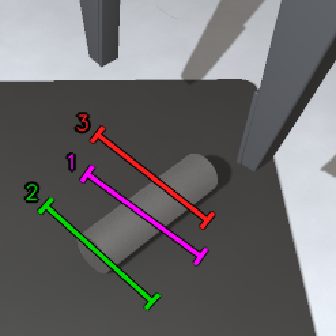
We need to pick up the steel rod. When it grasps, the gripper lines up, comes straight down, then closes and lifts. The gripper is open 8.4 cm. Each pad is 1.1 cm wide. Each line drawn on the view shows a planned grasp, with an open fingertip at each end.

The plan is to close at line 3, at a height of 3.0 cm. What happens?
The fingers miss it, and close on air.
